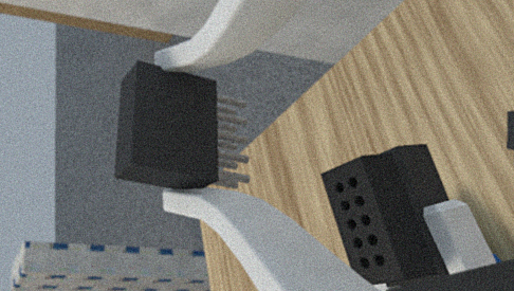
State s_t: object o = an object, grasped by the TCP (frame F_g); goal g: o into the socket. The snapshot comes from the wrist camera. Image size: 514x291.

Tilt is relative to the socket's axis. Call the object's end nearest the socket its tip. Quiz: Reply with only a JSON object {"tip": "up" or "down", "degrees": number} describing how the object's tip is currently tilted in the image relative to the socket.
{"tip": "down", "degrees": 14}
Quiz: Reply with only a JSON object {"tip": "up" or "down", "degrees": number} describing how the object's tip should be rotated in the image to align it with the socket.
{"tip": "up", "degrees": 14}
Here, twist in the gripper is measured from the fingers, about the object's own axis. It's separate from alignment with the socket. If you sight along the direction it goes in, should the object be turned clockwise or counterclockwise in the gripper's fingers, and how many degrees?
Clockwise, 20 degrees
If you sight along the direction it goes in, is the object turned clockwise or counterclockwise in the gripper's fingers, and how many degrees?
Counterclockwise, 20 degrees
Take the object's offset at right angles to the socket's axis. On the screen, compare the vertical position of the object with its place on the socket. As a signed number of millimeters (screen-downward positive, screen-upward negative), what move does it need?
+23 mm
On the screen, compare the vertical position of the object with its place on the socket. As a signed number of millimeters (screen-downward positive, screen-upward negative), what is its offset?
-23 mm
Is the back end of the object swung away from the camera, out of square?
Yes
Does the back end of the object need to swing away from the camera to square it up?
No
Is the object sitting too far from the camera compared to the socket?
Yes
